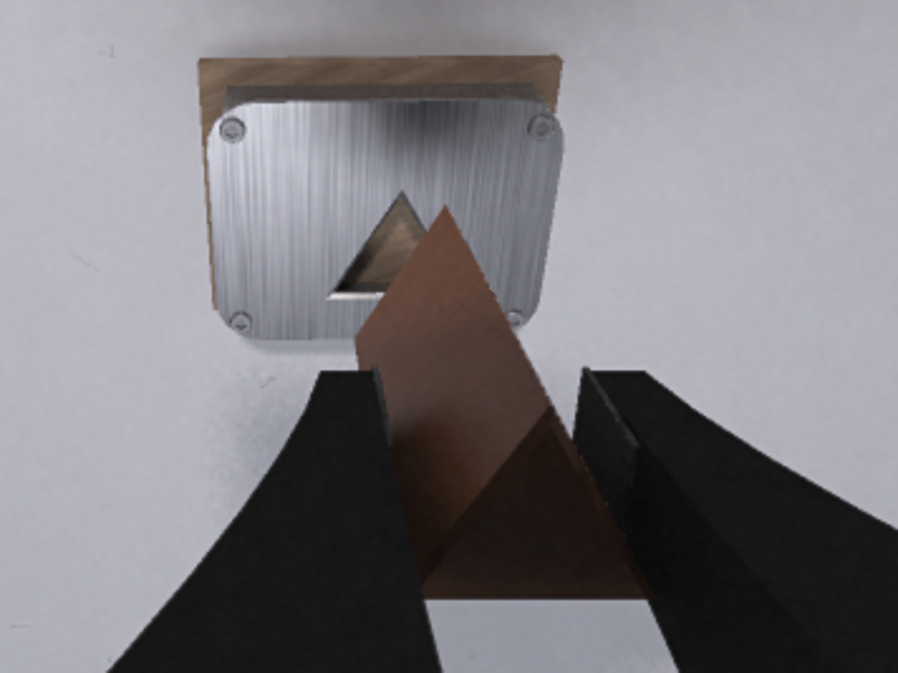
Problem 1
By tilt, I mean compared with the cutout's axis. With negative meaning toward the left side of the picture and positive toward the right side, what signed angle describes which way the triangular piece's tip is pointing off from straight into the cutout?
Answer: -2°

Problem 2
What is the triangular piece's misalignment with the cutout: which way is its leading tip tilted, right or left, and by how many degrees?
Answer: Left, 2 degrees

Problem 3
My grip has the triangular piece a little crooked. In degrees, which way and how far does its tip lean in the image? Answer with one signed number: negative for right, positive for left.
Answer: 2°

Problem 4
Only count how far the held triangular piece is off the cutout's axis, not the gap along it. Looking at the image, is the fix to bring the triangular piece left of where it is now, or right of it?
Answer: The fix is to bring it left.

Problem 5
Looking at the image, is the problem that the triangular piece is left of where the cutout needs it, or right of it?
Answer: It's right of it.

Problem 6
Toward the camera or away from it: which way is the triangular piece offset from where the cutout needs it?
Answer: Toward

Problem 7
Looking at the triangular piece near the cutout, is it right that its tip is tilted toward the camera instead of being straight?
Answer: No
